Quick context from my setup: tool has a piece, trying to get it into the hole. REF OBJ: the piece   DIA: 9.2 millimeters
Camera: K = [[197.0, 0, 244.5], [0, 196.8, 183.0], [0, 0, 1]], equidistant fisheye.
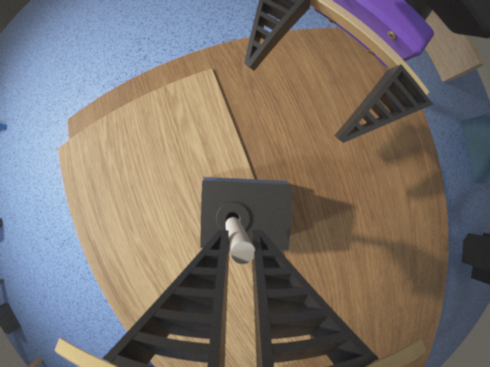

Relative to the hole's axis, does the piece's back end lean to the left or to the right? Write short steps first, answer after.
Tip at [233, 224]
30 mm back along its center line: [238, 238]
If it were straight, that would be at [233, 236]
The difference has a component of 4.7 px to the right
At about 2.15 px/mm, that's 4.7 / 2.15 = 2.2 mm
Its back end leans asin(2.2 / 30) = 4° that way, so its tip points to the left
Answer: right
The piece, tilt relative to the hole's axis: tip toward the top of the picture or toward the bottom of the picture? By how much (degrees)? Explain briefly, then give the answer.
Tip at [233, 224]
30 mm back along its center line: [238, 238]
If it were straight, that would be at [233, 236]
The difference has a component of 1.8 px toward the bottom of the picture
At about 2.05 px/mm, that's 1.8 / 2.05 = 0.9 mm
Its back end leans asin(0.9 / 30) = 2° that way, so its tip points toward the top of the picture
Answer: 2 deg up
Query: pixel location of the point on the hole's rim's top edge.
[232, 212]
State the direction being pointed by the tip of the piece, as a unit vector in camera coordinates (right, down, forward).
[-0.13, -0.01, 0.99]
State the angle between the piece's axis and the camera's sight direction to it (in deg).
13
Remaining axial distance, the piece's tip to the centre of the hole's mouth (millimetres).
Hard to tell from nearly end-on: probably 15 to 30 mm. A look from the side would settle it.
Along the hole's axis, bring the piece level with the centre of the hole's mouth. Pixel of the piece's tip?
[233, 219]
